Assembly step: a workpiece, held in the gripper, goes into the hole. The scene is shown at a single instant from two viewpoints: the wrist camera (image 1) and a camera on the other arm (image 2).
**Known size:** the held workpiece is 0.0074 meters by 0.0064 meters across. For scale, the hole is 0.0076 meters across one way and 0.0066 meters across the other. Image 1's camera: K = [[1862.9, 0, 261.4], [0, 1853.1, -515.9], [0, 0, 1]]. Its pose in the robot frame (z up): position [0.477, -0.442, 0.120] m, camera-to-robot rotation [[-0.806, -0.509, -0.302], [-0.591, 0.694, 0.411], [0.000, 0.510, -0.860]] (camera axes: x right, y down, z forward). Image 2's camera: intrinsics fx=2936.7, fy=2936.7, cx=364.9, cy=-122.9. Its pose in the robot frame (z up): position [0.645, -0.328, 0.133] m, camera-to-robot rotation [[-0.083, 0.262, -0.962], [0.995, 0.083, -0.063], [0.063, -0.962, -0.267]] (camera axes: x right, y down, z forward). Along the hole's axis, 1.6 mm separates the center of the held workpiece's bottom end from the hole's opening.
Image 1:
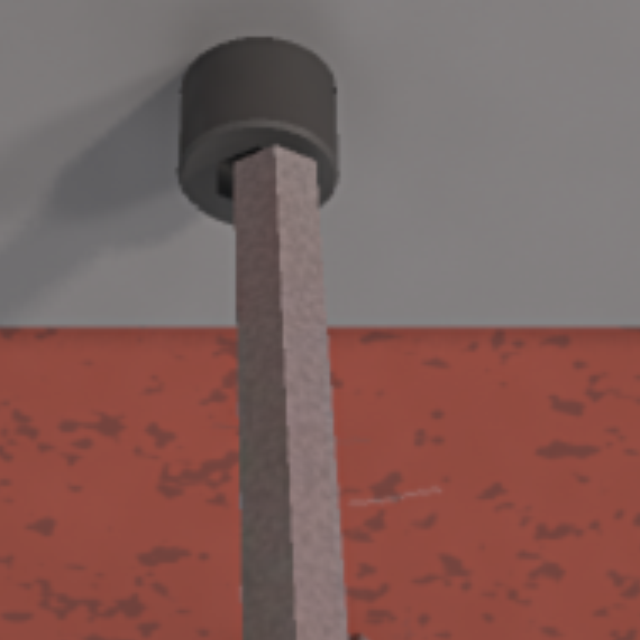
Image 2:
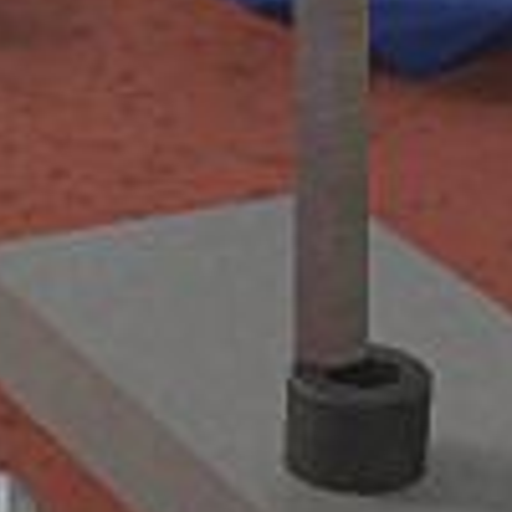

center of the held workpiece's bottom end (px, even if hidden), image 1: (274, 174)
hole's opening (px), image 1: (258, 178)
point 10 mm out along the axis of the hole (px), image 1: (258, 288)
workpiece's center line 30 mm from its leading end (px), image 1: (290, 542)
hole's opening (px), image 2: (361, 371)
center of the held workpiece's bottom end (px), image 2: (331, 354)
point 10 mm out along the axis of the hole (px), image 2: (368, 267)
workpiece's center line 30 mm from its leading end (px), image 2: (331, 35)
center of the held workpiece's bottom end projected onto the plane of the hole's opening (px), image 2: (329, 370)
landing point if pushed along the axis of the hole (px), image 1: (274, 157)
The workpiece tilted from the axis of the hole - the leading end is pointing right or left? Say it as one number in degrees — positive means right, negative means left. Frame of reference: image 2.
3
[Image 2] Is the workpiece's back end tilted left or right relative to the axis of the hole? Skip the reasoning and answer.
left
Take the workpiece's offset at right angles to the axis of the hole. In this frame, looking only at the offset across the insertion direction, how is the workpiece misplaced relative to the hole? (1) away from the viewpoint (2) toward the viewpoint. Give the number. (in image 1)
2
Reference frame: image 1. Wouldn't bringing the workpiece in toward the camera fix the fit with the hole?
No
